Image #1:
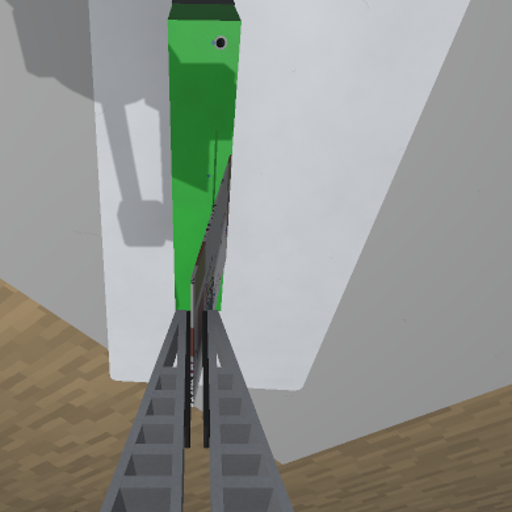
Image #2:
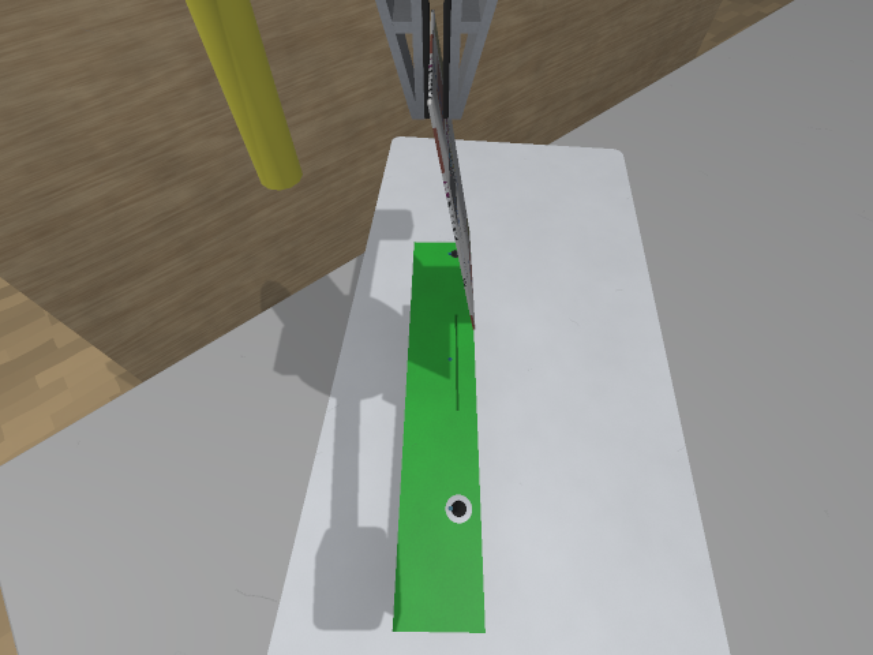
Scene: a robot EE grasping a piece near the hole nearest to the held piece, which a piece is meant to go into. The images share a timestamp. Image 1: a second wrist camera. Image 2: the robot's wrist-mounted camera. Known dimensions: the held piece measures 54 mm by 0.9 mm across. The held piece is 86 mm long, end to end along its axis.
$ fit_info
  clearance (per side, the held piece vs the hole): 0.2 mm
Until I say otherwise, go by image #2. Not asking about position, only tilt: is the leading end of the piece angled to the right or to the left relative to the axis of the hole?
right
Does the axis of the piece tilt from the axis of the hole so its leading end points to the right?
yes
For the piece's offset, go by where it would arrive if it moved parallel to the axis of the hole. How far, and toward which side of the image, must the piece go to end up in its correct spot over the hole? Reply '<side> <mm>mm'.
left 3mm
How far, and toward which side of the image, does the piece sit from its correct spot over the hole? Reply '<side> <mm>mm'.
right 3mm
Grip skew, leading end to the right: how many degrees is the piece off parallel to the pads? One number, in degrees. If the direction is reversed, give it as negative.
10
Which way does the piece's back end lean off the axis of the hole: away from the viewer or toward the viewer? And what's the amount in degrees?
3° away
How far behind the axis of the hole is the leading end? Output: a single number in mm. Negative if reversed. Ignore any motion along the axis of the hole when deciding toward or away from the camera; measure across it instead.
11
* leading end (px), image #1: [228, 210]
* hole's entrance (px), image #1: [214, 175]
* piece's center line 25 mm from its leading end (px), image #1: [220, 239]
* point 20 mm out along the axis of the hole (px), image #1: [215, 193]
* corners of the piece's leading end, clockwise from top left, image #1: [229, 157], [231, 157], [226, 255], [224, 255]
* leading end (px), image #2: [471, 276]
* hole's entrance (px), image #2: [456, 359]
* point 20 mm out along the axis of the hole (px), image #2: [458, 339]
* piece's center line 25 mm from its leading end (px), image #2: [463, 231]
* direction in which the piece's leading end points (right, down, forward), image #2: [0.18, 0.58, 0.80]
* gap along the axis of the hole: 53 mm
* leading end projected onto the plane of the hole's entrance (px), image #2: [464, 341]
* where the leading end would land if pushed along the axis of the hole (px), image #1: [222, 159]
